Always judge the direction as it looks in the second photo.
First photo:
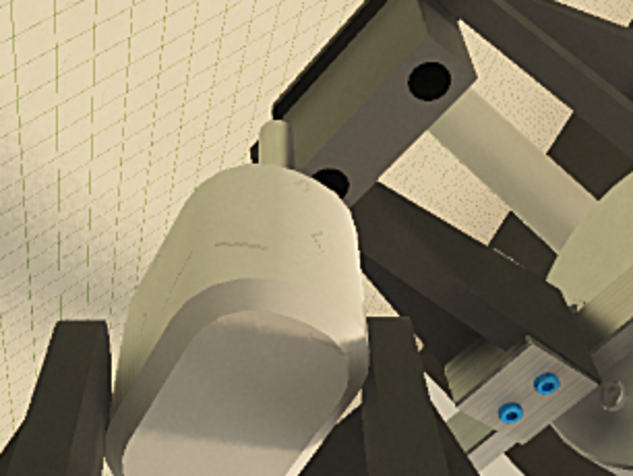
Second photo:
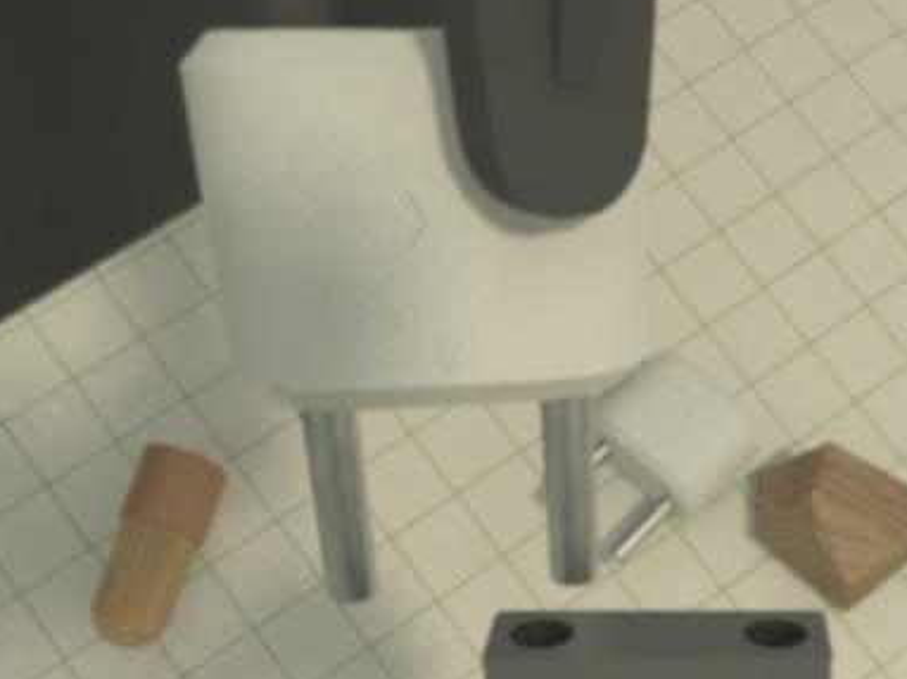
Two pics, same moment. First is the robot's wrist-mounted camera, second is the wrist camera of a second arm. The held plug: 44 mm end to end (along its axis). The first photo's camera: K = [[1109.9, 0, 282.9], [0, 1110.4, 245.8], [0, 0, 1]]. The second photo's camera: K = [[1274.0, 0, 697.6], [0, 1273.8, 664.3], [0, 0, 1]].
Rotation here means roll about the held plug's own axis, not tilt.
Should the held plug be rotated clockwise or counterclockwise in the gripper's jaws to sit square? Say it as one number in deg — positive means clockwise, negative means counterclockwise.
-28
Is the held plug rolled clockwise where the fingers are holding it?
Yes
